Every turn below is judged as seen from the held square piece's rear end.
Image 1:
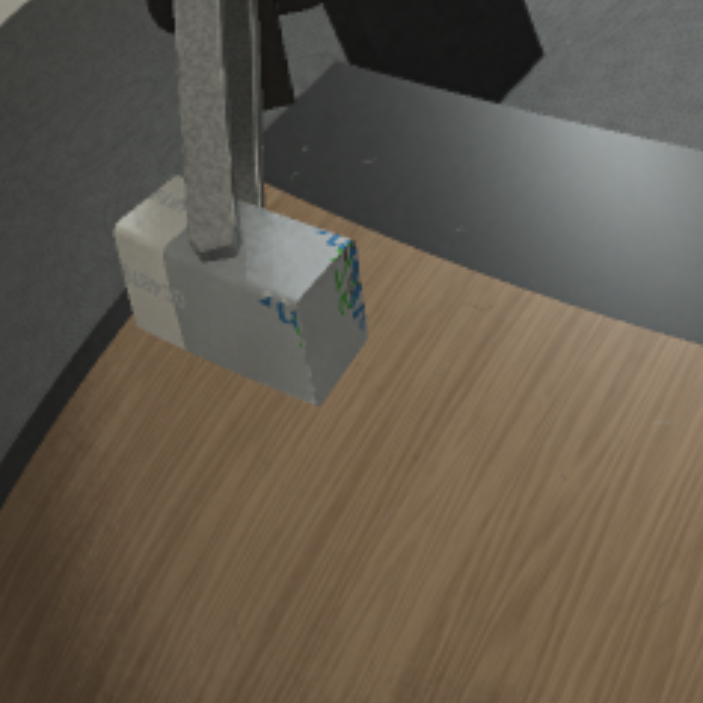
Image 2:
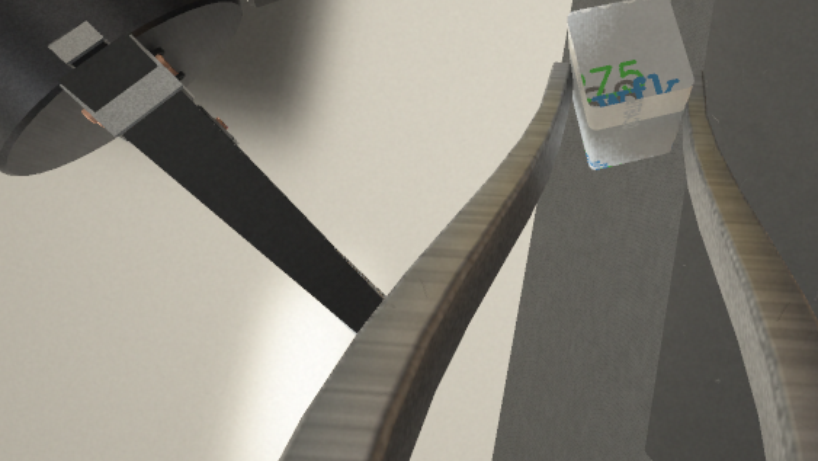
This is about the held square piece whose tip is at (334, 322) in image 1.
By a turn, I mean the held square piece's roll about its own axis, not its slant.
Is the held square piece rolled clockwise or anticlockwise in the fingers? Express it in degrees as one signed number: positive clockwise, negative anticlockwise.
-17.8

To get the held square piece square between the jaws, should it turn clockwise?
yes
